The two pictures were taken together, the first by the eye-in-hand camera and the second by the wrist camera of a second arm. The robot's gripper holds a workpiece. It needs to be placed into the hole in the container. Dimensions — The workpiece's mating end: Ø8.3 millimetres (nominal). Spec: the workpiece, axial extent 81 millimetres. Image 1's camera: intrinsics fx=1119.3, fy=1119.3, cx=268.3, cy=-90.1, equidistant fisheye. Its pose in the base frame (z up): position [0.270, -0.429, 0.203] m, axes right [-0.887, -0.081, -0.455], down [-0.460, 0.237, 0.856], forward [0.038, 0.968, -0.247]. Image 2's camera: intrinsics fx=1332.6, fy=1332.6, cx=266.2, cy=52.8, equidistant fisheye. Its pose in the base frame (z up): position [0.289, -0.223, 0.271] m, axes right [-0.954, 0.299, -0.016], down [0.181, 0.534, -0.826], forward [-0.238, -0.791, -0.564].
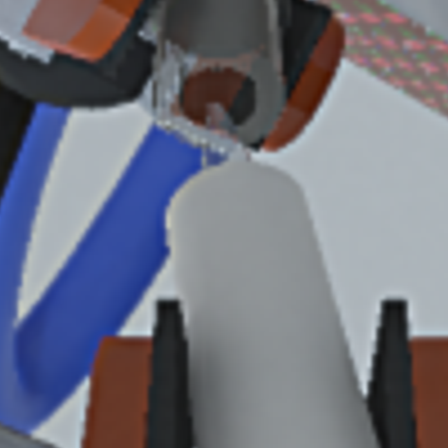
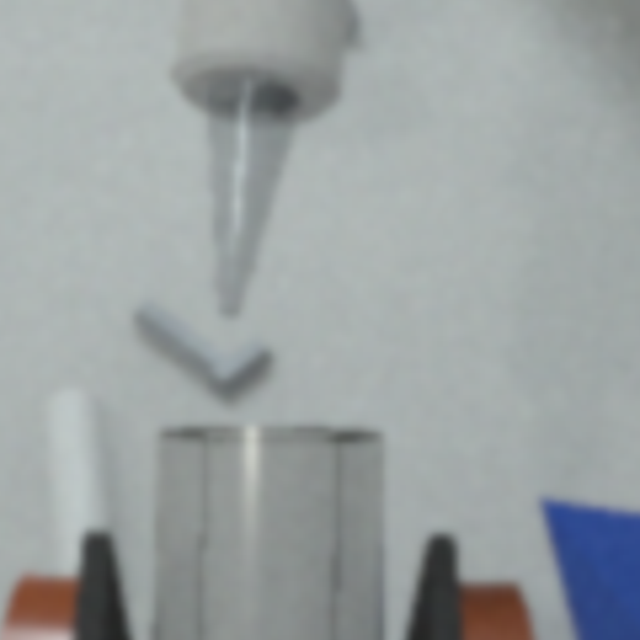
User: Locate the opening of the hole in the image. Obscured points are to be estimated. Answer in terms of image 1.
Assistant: (218, 99)
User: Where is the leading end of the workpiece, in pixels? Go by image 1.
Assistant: (215, 107)
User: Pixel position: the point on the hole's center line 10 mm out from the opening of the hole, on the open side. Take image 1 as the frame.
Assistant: (218, 146)
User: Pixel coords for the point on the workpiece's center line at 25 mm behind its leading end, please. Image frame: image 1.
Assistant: (243, 248)
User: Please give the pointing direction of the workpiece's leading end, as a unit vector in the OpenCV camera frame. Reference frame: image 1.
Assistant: [-0.15, -0.42, 0.90]
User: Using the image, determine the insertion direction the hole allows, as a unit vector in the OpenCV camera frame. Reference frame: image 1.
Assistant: [-0.04, -0.43, 0.90]
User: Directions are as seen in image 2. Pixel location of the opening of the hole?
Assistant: (270, 435)
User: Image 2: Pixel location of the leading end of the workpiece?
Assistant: (228, 314)
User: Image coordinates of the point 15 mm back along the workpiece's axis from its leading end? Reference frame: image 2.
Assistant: (249, 141)
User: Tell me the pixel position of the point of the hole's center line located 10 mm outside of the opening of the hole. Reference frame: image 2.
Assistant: (272, 306)
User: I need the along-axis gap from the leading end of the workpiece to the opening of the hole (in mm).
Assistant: 10
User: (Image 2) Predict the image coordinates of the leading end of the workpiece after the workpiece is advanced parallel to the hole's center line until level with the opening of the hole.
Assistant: (226, 439)
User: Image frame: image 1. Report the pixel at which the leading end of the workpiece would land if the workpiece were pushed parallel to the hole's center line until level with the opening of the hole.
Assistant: (215, 60)
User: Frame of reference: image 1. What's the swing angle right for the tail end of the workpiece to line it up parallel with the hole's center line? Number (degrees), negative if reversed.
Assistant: -7
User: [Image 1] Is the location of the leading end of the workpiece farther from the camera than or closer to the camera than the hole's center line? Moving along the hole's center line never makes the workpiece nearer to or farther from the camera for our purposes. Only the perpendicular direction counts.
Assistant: closer
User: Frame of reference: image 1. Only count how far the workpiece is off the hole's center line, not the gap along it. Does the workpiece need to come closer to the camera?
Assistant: No.
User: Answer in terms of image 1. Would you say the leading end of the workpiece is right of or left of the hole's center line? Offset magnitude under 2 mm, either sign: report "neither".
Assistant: neither
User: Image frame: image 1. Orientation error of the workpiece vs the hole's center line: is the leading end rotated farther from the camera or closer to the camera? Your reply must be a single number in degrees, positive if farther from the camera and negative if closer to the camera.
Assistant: 0
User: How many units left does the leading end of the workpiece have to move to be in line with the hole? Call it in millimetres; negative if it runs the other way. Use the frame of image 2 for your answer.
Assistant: -3
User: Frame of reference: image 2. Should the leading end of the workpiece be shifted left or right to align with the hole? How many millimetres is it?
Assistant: 3 mm right
